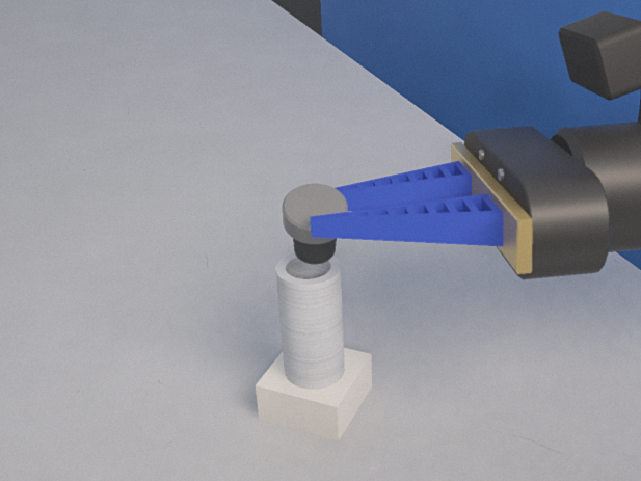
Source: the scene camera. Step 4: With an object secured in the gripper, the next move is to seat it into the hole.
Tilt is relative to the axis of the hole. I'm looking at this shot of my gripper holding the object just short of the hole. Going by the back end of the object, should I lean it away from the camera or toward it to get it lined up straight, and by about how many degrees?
Away from the camera, 18.4°
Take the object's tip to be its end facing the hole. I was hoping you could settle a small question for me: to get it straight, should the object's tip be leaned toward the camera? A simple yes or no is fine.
Yes
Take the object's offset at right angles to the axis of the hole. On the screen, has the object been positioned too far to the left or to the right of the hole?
It has been positioned too far to the right.
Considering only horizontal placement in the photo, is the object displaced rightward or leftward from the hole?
It's displaced rightward.
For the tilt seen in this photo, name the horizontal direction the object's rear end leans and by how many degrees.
Right, 2.1°
